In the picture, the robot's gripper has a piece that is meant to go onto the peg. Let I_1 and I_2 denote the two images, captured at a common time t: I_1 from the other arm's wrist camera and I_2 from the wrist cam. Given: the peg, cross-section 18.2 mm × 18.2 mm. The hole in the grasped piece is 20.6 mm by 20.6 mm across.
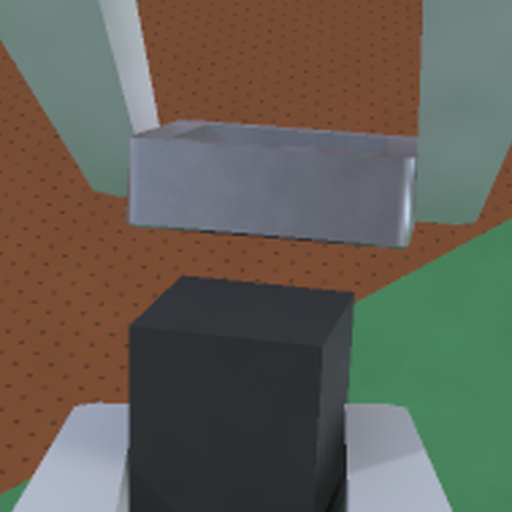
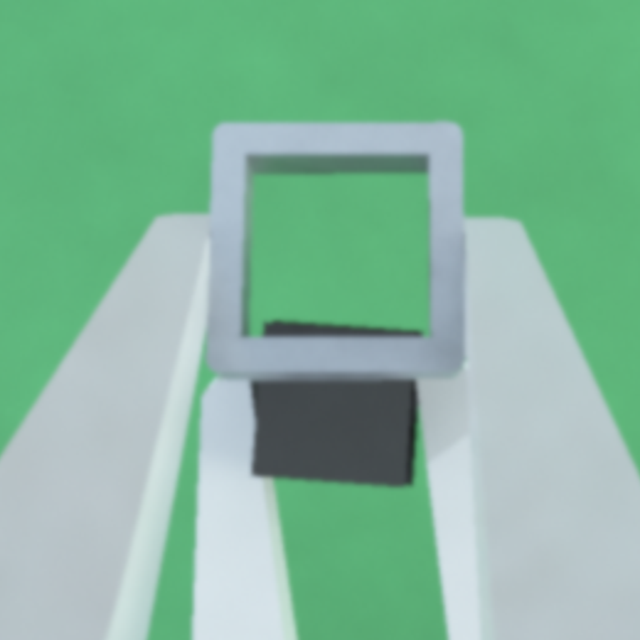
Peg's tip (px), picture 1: [247, 308]
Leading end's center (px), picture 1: [281, 219]
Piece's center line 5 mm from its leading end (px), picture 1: [285, 172]
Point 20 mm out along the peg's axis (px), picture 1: [254, 98]
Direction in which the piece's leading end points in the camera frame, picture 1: [-0.06, 0.96, 0.28]
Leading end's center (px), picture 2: [339, 259]
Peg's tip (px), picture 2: [333, 404]
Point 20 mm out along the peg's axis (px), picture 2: [322, 406]
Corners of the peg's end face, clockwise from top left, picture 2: [263, 321], [415, 332], [404, 488], [250, 476]
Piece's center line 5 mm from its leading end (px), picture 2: [338, 250]
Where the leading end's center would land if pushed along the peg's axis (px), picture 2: [342, 263]
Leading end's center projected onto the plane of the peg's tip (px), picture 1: [279, 264]

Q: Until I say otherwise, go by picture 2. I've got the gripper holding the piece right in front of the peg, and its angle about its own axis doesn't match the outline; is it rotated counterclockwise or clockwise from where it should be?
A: It's rotated 4° counterclockwise from where it should be.

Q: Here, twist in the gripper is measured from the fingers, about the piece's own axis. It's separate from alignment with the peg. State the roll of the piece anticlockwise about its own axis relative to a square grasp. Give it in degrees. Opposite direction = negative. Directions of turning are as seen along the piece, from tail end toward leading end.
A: 1

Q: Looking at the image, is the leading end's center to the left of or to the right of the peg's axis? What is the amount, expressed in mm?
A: 0.9 mm right

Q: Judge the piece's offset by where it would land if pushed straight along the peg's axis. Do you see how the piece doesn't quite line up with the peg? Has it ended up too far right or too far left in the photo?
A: It's ended up too far right.

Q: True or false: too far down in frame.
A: False

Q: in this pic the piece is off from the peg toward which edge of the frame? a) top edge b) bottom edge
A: a

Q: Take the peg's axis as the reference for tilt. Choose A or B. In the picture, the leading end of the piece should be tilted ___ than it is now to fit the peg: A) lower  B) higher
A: B
